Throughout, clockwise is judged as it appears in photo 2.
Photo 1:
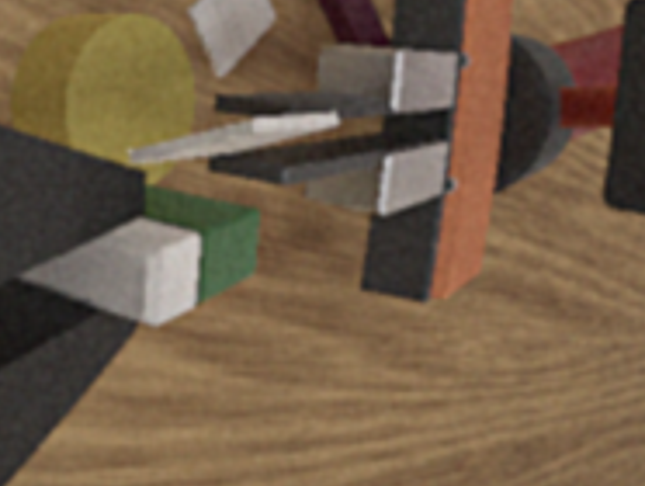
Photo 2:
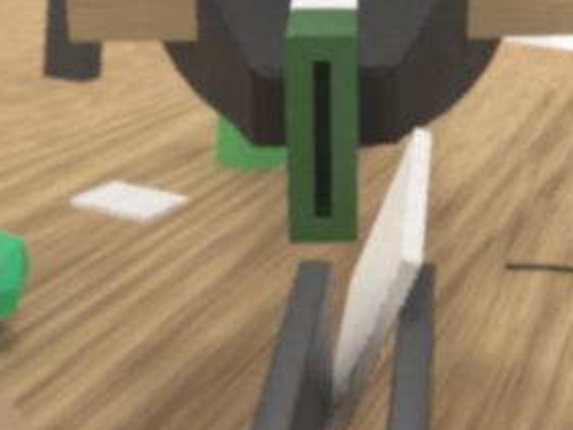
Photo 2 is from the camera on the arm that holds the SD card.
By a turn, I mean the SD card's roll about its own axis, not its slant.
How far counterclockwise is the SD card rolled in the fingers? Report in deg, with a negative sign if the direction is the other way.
-20.9
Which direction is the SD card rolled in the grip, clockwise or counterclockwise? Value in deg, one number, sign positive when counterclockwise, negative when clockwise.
-20.9
